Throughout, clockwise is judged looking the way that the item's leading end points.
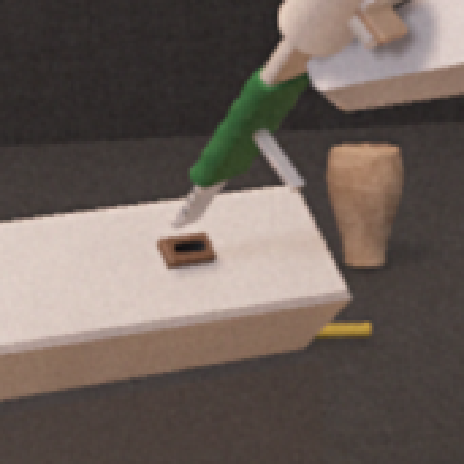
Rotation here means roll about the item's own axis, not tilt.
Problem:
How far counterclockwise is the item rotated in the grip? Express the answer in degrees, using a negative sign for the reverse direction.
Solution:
21
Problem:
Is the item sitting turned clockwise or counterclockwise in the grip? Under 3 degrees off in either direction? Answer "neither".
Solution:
counterclockwise
